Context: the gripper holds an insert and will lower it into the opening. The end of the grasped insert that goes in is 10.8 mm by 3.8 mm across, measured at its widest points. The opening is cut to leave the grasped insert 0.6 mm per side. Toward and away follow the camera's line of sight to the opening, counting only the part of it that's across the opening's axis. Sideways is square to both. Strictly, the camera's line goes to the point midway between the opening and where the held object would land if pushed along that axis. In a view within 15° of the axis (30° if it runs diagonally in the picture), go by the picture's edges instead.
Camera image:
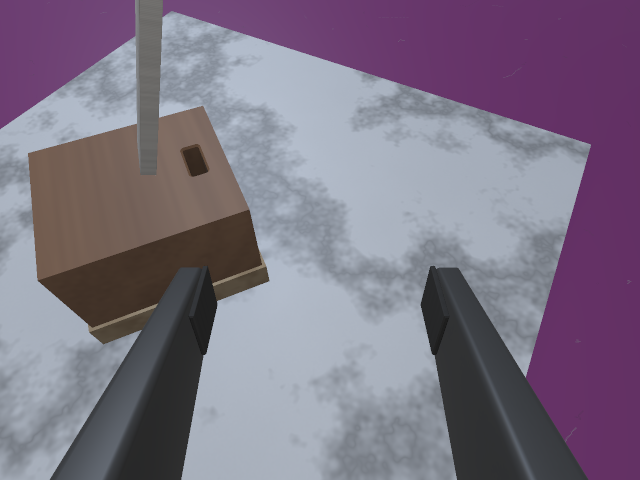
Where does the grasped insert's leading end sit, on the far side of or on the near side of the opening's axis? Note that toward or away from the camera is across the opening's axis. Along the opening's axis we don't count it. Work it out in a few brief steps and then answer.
Leading end at (146, 160), opening at (194, 159)
Gap along the axis ≈ 11.3 mm
Pushed straight in, it lands at (160, 189)
Its miss has a component of 16.8 px to the near side
Scale that way ≈ 2.44 px/mm
Offset = 16.8 / 2.44 = 6.9 mm
Answer: near side

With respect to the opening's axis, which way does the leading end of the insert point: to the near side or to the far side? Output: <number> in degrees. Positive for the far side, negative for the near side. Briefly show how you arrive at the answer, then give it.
If it were straight, the insert would be seen about 50° from end-on
It's seen about 42° from end-on
Its back end leans 50 - 42 = 8° to the near side, so its leading end points to the far side
Answer: +8

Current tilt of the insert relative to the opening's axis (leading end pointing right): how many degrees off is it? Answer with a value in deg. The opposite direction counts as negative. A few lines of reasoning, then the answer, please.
Leading end at (146, 160)
30 mm back along its center line: (147, 60)
If it were straight, that would be at (95, 52)
The difference has a component of 46.1 px right
At about 5.12 px/mm, that's 46.1 / 5.12 = 9.0 mm
Its back end leans asin(9.0 / 30) = 17° that way, so its leading end points left
Answer: -17

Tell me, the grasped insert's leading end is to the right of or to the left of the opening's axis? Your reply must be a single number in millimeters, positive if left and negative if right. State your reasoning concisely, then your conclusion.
Leading end at (146, 160), opening at (194, 159)
Gap along the axis ≈ 11.3 mm
Pushed straight in, it lands at (160, 189)
Its miss has a component of 42.5 px left
Scale that way ≈ 3.53 px/mm
Offset = 42.5 / 3.53 = 12.0 mm
Answer: +12.0

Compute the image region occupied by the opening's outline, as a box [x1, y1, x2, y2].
[181, 144, 208, 175]

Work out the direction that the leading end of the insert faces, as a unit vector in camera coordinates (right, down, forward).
[-0.33, 0.53, 0.78]

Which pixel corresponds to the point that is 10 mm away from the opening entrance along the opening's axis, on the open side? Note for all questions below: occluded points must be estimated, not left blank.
(185, 133)

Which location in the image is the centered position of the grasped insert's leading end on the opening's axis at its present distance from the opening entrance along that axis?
(184, 130)
